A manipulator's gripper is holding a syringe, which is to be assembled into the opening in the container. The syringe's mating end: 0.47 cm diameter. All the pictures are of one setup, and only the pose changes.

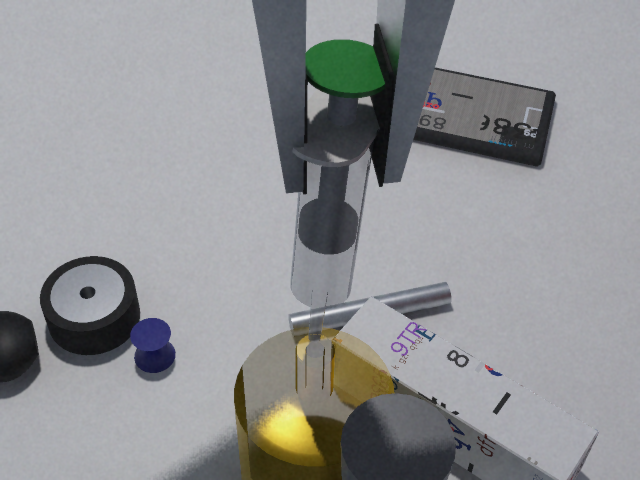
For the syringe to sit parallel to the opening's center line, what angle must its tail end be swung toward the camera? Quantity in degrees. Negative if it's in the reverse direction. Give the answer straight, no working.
4.8
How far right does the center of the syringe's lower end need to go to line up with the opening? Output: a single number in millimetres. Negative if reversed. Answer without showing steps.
0
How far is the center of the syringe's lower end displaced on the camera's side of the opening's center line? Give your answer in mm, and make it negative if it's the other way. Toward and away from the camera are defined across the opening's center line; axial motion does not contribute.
-3
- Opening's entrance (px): (315, 349)

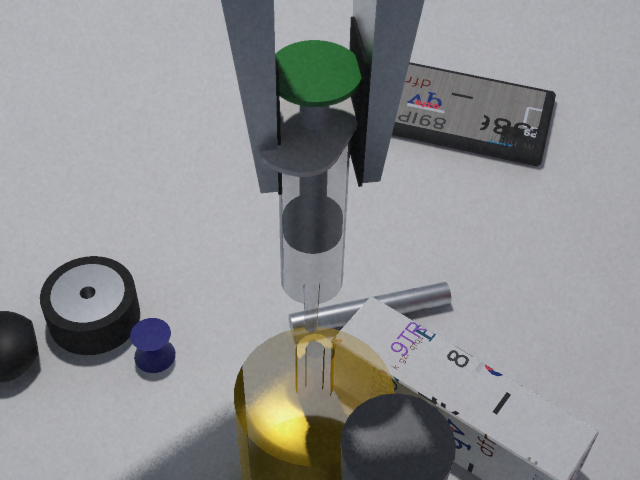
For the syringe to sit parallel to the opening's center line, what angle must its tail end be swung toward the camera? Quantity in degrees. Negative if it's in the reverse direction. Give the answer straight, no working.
0.0
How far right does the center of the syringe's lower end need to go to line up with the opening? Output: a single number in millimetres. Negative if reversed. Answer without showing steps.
1
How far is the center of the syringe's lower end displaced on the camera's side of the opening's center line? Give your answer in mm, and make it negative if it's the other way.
-4
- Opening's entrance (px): (315, 349)

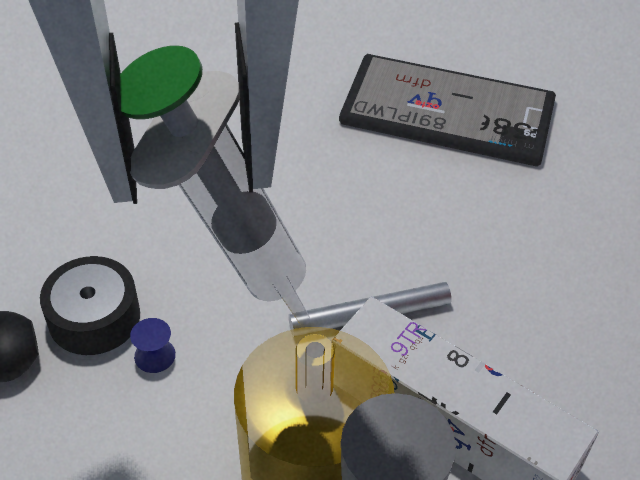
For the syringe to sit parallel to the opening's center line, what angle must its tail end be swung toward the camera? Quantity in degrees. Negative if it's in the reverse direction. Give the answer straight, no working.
-1.8
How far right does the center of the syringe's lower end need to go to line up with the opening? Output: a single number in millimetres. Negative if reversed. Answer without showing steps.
3
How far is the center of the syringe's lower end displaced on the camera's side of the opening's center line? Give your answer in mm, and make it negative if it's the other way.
-3
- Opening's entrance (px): (315, 349)

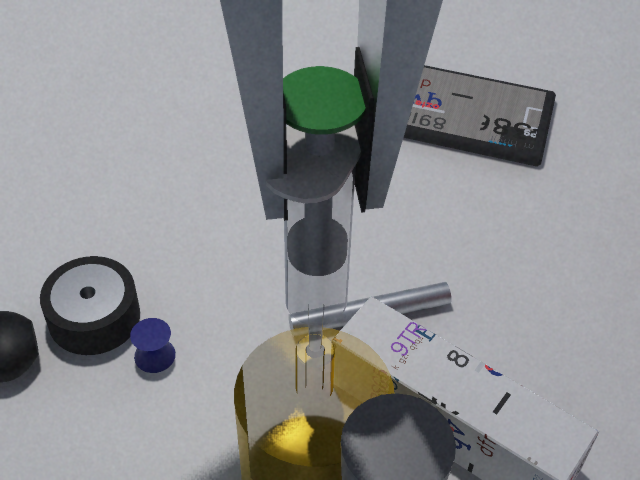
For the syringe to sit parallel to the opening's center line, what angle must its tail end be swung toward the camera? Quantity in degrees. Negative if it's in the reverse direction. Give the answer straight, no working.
0.0
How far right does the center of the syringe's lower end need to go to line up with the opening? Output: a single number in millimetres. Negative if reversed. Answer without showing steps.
0
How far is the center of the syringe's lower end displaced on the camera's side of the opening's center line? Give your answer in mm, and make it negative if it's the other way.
0
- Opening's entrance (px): (315, 349)

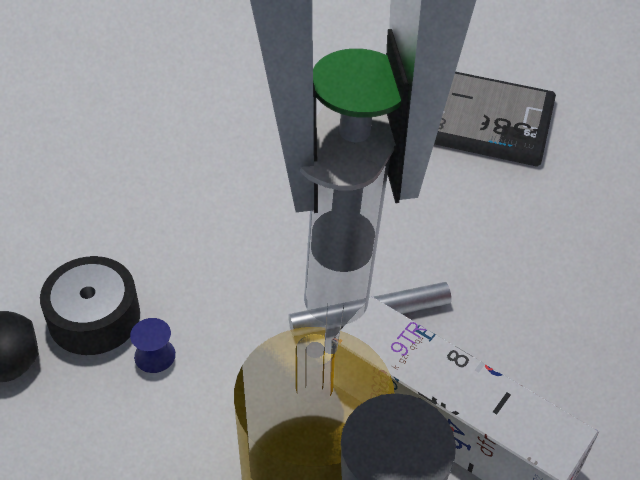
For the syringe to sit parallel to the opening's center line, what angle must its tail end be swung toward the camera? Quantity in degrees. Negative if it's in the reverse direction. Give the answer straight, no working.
1.3
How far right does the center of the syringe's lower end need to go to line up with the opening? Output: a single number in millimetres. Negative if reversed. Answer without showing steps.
-5
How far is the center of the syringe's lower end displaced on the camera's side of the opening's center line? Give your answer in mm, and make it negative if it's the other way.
7
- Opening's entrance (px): (315, 349)

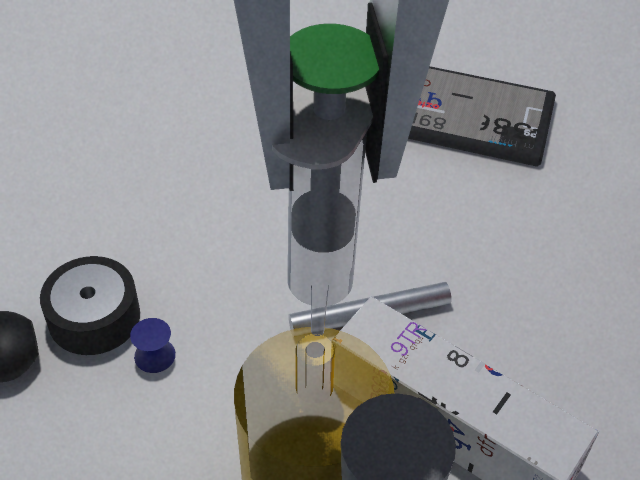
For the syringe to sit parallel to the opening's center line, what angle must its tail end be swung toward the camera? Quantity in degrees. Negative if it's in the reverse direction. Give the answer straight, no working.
0.2
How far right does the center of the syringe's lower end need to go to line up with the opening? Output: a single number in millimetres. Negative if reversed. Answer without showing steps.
-1
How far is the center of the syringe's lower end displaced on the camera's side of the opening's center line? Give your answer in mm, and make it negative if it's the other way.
5
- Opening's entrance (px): (315, 349)

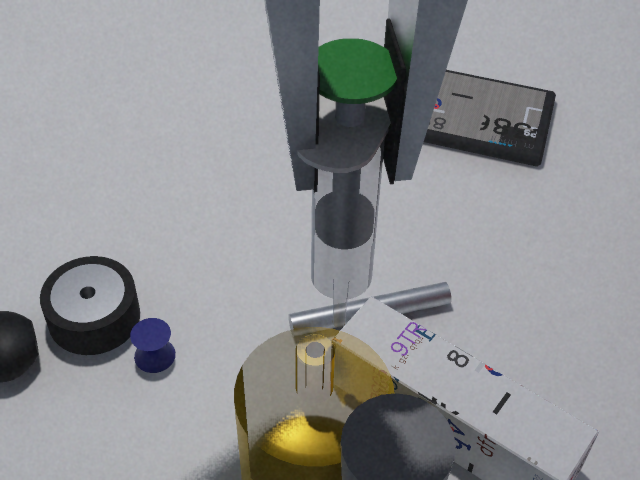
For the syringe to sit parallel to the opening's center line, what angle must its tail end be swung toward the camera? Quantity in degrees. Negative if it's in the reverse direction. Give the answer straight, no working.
0.0
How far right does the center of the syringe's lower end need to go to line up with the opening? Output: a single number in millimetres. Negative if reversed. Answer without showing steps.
-7
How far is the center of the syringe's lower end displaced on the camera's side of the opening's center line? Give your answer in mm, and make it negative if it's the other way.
-7
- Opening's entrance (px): (315, 349)

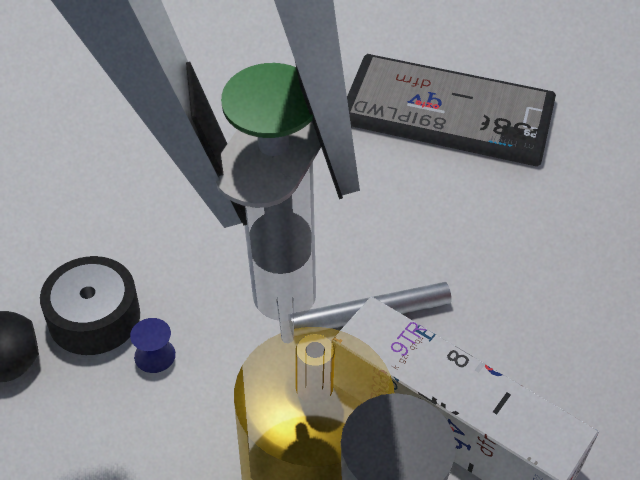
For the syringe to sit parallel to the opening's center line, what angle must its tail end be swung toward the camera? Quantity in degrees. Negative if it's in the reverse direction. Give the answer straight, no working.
-3.3
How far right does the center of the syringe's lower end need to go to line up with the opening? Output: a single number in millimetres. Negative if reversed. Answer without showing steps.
8
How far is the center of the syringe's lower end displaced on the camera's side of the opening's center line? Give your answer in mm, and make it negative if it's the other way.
1
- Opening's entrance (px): (315, 349)
